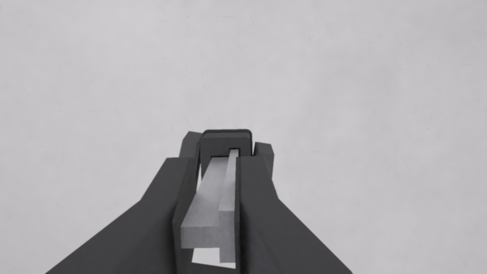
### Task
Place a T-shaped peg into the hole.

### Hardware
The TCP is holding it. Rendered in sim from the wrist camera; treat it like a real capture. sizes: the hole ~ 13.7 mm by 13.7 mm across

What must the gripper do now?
It's lined up and straight, so guide it straight in.
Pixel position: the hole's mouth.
[225, 162]
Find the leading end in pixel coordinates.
[225, 162]
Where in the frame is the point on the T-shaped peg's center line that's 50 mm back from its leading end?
[218, 190]
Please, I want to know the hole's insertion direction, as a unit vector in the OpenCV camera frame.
[0.00, -0.11, 0.99]
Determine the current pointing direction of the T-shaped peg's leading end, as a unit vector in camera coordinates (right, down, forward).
[0.00, -0.11, 0.99]
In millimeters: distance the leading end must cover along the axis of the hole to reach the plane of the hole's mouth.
Can't tell exactly when looking along the axis: probably 0 to 15 mm. A look from the side would settle it.
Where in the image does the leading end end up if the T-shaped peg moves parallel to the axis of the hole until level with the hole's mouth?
[225, 162]
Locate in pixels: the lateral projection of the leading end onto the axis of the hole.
[225, 162]
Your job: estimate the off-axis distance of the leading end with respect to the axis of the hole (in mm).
0 mm
